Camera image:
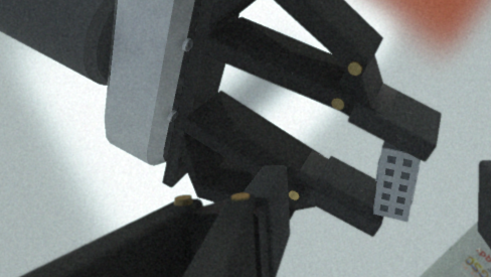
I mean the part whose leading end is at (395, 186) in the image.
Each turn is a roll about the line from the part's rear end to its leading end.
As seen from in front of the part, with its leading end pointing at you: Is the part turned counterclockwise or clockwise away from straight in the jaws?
Counterclockwise
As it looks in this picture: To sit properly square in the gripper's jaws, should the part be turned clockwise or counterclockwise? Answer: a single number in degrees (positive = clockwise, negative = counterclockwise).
19.2
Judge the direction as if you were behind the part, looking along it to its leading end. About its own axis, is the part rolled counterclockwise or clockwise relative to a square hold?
Clockwise
